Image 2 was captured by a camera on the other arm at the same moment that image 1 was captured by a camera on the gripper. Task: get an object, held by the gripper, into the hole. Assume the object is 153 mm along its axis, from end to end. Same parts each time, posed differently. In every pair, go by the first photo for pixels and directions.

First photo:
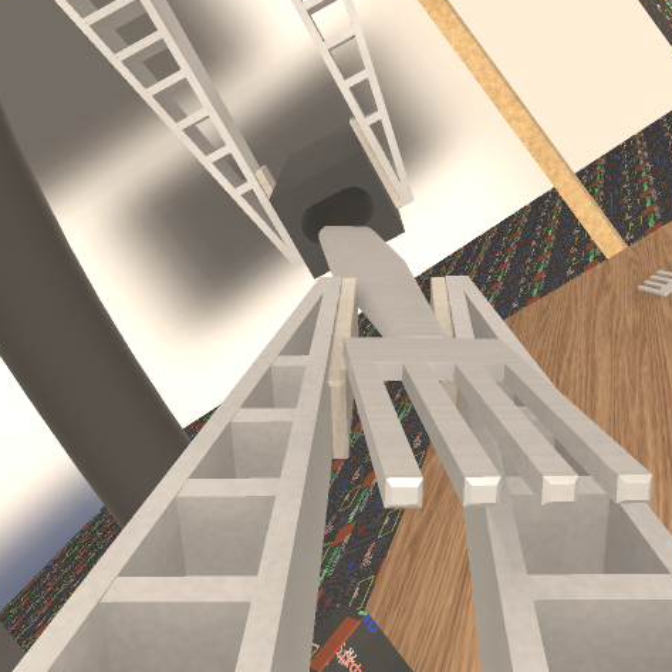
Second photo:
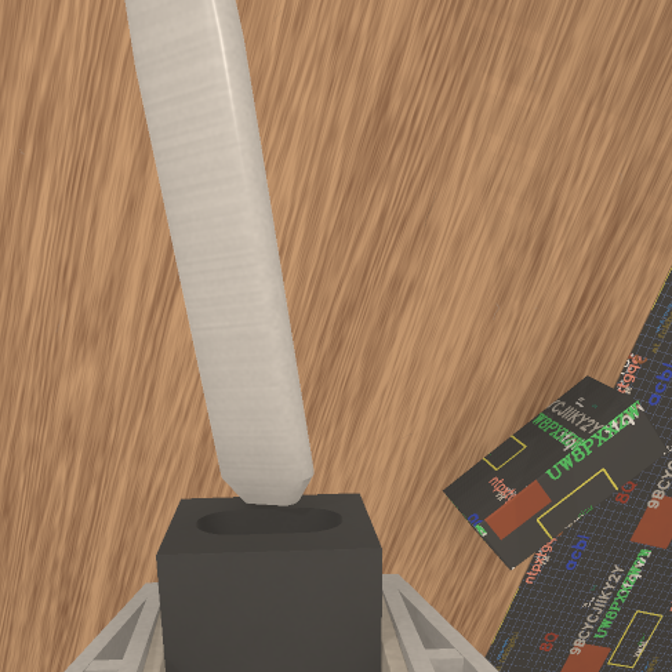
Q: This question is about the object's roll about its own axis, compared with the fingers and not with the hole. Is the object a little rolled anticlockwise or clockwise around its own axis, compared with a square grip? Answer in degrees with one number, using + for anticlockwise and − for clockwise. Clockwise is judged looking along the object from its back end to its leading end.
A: -3

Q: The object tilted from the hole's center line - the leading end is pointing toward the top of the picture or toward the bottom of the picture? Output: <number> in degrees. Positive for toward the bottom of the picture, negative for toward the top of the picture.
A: 8

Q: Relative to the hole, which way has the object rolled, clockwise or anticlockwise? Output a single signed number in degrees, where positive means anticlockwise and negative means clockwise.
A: -31

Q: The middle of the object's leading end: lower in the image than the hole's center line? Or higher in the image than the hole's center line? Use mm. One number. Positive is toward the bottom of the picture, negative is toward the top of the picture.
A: 4.9

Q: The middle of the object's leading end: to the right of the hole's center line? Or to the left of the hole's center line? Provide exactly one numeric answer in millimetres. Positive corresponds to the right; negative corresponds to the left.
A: 2.2

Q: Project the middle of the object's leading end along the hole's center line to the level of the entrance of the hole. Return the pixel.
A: x=345, y=233

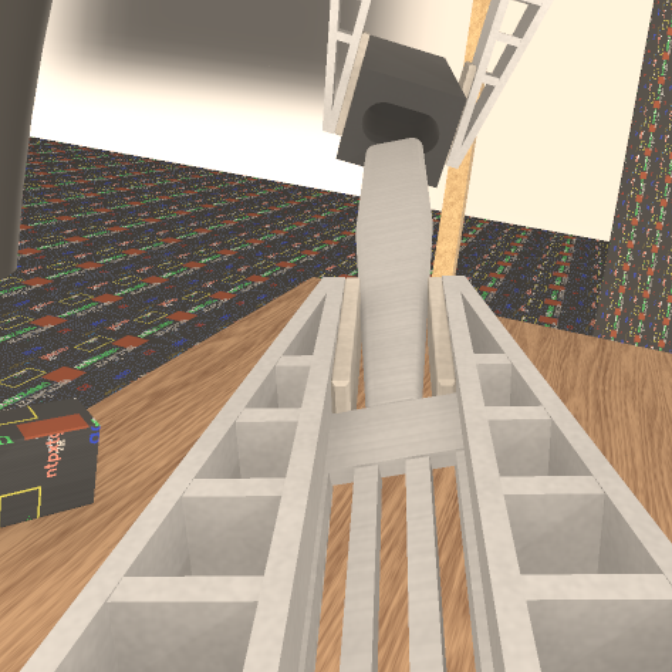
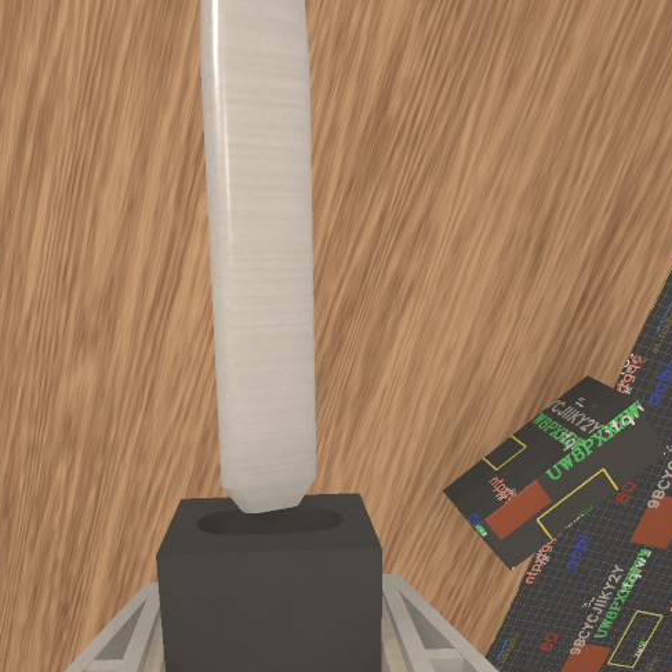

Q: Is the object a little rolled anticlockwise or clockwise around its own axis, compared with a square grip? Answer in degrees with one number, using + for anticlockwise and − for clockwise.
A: 11

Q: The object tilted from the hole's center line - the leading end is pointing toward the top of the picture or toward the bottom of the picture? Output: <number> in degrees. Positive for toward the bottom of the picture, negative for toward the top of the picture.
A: -1

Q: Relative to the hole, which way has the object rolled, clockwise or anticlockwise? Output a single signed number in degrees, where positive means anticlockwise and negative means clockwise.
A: 29

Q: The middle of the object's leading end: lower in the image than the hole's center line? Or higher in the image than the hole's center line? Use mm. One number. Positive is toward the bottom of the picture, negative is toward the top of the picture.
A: 4.9

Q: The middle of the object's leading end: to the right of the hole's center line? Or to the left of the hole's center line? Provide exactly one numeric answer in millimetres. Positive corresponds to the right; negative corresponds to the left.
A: -1.7

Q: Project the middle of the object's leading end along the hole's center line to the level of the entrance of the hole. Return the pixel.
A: x=394, y=147

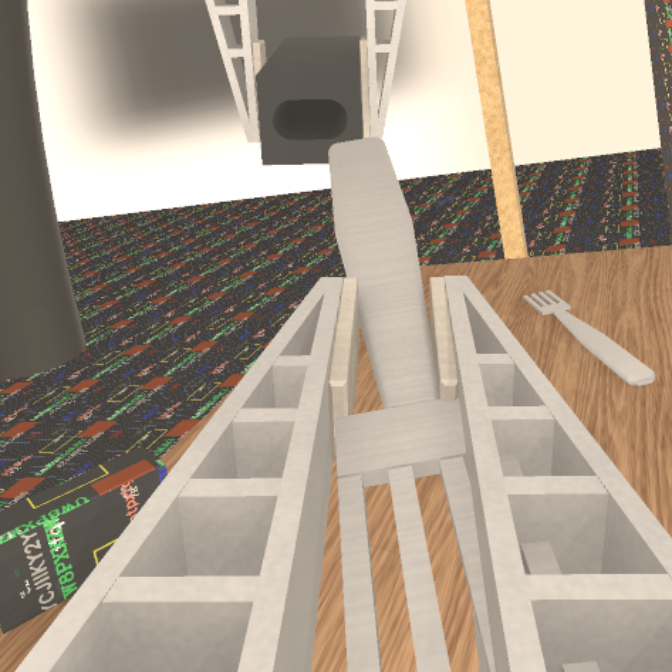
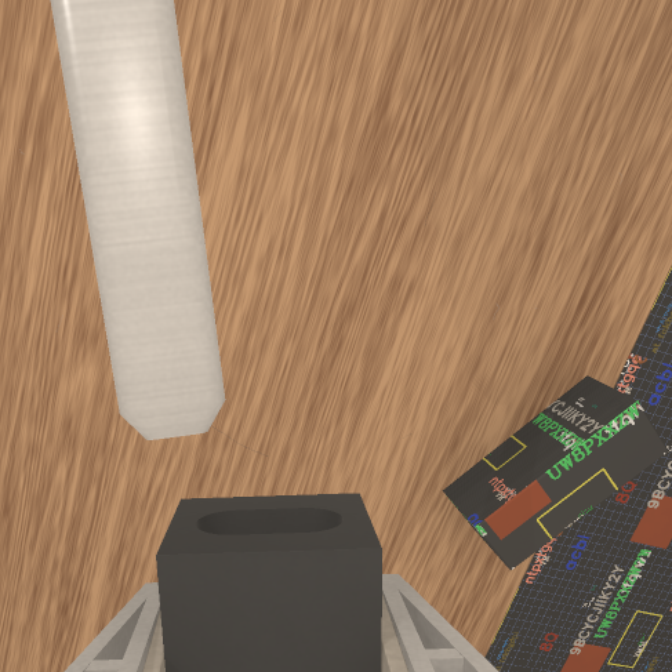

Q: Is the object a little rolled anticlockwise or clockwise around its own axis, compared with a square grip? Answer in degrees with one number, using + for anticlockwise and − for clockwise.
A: 7

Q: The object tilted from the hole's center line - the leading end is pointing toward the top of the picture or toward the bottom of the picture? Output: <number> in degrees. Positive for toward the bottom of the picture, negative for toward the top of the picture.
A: 0

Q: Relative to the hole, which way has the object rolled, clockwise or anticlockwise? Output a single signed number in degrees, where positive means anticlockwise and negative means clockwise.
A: 7

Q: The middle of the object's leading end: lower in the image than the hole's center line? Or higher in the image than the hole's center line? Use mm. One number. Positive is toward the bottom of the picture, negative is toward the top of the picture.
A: 4.2

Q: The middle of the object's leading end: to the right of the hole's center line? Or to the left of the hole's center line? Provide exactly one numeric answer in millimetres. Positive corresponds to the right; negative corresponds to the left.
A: 12.7

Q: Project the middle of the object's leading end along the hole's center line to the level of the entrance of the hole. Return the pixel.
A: x=356, y=134

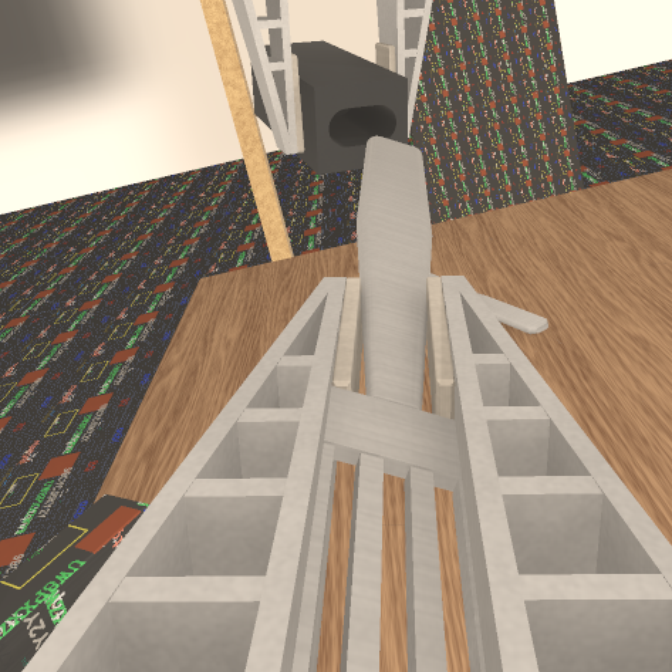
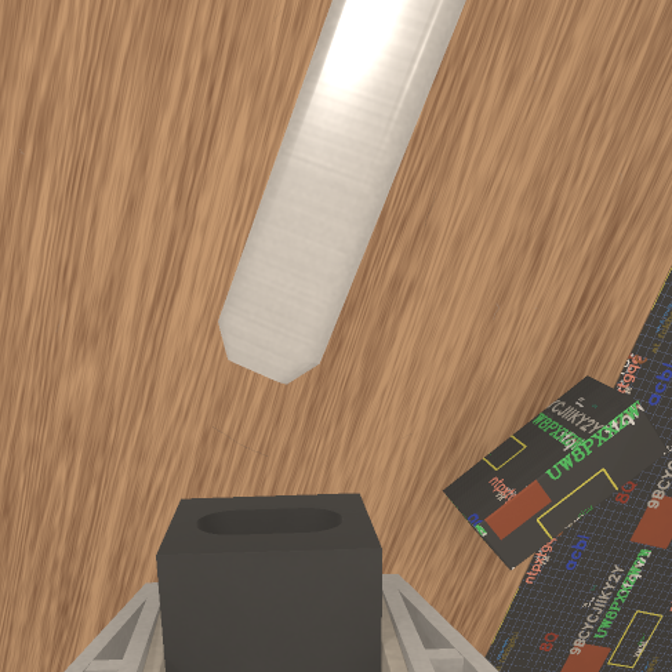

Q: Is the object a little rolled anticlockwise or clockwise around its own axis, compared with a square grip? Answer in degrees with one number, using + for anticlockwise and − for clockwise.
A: -19

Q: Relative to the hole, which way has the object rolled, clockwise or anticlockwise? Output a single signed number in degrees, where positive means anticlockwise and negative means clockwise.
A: -19

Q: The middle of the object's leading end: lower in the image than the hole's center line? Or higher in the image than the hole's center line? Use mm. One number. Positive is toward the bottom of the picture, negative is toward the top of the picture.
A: 0.8

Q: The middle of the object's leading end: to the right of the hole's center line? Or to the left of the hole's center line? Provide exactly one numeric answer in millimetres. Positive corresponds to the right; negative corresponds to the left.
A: 0.8

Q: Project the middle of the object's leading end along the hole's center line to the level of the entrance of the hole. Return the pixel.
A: x=365, y=128

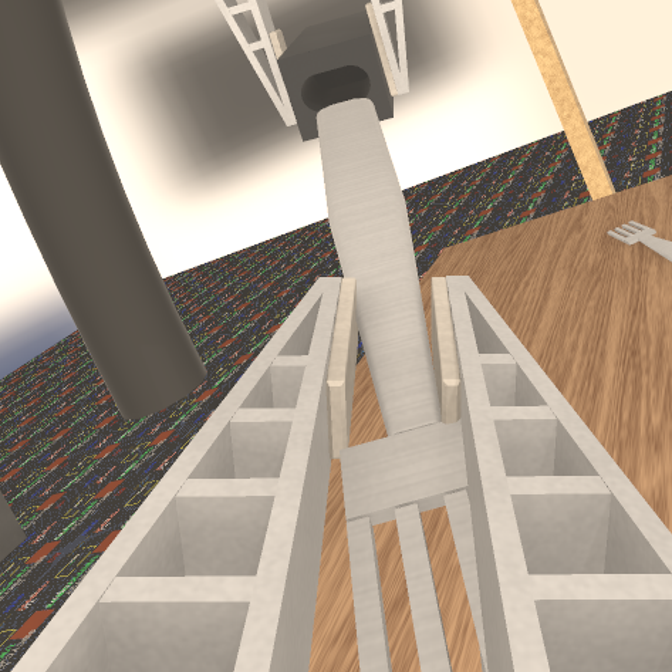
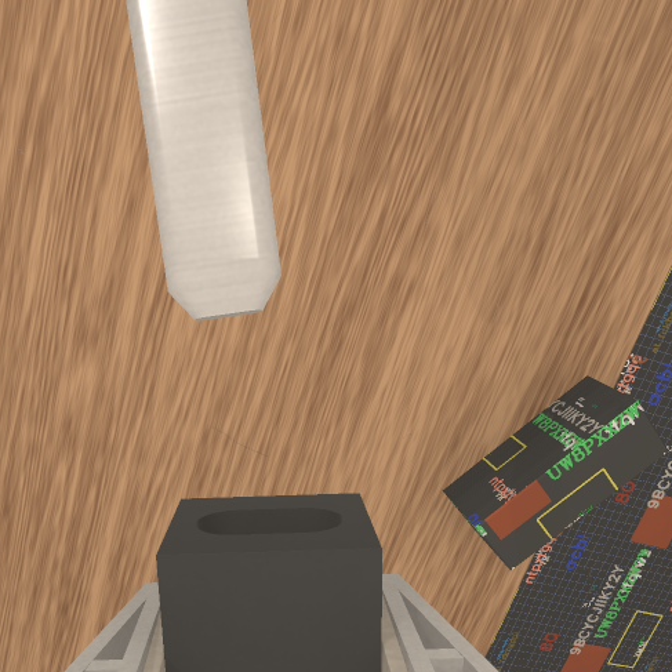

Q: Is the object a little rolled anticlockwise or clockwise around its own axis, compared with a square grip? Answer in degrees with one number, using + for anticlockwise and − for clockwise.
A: 13

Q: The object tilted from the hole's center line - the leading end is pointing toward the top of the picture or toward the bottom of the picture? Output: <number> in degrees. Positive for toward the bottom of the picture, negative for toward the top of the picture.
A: -7

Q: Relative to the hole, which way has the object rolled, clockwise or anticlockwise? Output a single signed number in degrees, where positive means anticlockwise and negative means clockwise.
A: -1

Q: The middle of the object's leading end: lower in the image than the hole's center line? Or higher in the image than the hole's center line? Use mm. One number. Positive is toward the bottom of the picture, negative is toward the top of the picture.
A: -0.7

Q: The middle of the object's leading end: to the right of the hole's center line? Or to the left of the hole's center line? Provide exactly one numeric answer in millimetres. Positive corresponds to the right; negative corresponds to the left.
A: 4.2

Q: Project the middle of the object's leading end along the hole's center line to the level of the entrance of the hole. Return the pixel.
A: x=350, y=86

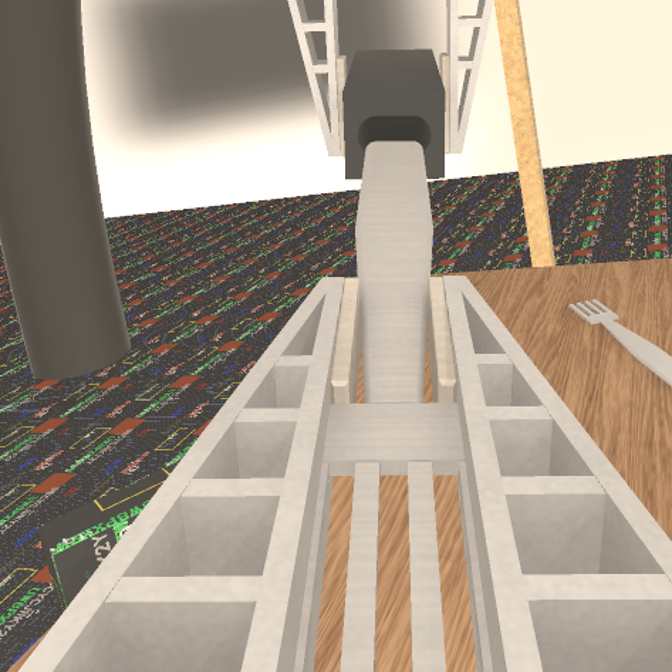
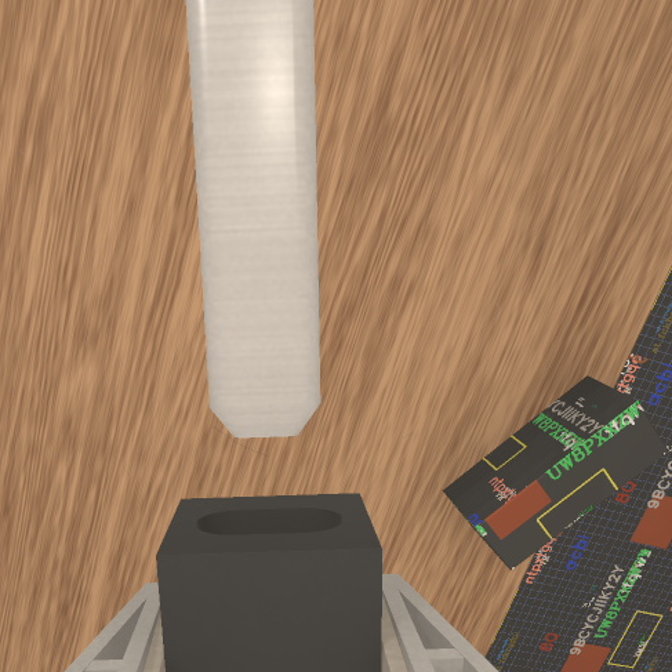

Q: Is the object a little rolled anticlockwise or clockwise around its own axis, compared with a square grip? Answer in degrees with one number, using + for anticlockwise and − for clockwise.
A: 0

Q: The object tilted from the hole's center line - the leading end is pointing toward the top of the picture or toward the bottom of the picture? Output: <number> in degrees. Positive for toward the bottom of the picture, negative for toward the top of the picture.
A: 0

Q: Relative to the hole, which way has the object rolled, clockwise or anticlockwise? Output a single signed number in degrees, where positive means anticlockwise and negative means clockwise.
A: 0

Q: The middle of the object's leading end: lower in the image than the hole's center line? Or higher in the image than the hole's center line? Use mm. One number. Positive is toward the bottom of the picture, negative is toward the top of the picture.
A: 0.0

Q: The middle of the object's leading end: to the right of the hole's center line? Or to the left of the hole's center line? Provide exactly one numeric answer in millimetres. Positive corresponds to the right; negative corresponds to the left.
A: 0.0

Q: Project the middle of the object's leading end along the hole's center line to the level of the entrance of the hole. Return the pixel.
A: x=394, y=135
